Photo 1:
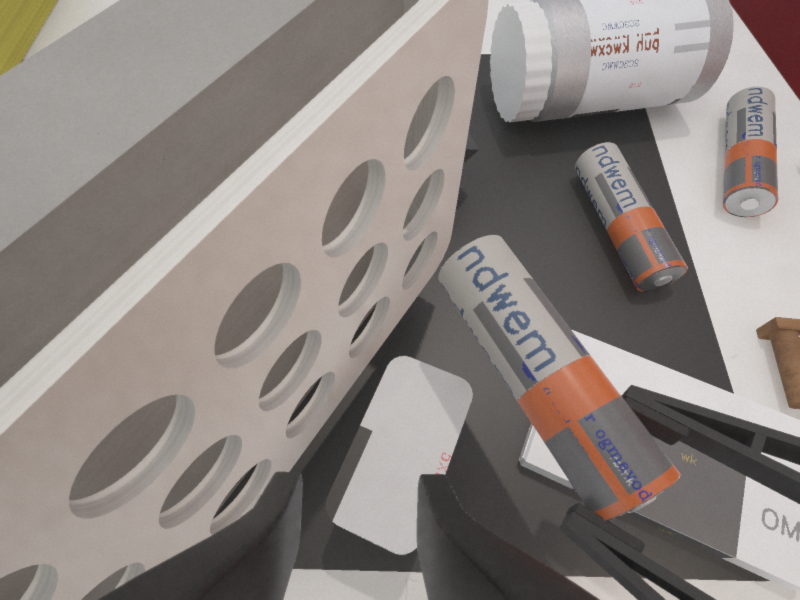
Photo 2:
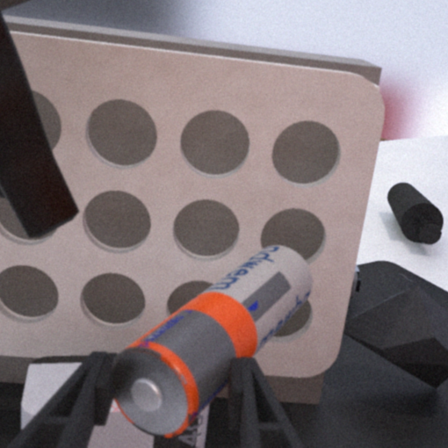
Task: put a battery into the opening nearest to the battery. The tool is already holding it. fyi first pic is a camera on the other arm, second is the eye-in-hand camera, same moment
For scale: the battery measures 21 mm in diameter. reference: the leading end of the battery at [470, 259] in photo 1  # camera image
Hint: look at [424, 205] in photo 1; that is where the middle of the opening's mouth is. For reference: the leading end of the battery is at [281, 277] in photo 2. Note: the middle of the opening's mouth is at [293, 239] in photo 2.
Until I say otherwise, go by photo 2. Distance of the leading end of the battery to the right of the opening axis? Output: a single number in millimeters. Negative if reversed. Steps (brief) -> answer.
Tip at [281, 277], opening at [293, 239]
Gap along the axis ≈ 18.7 mm
Pushed straight in, it lands at [275, 253]
Its miss has a component of 20.2 px to the left
Scale that way ≈ 2.97 px/mm
Offset = 20.2 / 2.97 = 6.8 mm
Answer: -6.8
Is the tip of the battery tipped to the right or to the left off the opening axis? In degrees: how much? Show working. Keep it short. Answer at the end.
Tip at [281, 277]
50 mm back along its center line: [198, 350]
If it were straight, that would be at [301, 372]
The difference has a component of 95.9 px to the left
At about 4.26 px/mm, that's 95.9 / 4.26 = 22.5 mm
Its rear end leans asin(22.5 / 50) = 27° that way, so its tip points to the right
Answer: 27 deg right
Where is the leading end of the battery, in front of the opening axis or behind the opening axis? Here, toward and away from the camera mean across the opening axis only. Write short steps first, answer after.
Photo 2: tip at [281, 277], opening at [293, 239]
Photo 1: tip at [470, 259], opening at [424, 205]
Let g be the gap along the axis, d the offset away from photo 2's camera, and s the offset to the right in photo 2
s ≈ -6.8 mm
In photo 2 it looks 10.2 mm out along the axis: 0.39 g + 0.92 d + 0.04 s = 10.2
In photo 1 it looks 18.3 mm out along the axis: 0.95 g + 0.29 d + 0.07 s = 18.3
Solving: g = 18.7 mm, d = 3.5 mm
Answer: Behind
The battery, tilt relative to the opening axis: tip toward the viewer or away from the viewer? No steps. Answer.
Away
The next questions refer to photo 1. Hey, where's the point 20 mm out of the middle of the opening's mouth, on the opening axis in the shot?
[486, 237]
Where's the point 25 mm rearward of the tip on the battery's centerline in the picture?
[521, 332]
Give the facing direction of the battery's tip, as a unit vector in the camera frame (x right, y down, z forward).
[-0.47, -0.78, 0.42]
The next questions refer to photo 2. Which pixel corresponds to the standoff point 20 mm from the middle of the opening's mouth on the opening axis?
[300, 264]
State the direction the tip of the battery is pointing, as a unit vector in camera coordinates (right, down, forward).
[0.43, -0.25, 0.87]
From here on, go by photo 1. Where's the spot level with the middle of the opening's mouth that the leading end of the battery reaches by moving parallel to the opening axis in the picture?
[413, 229]
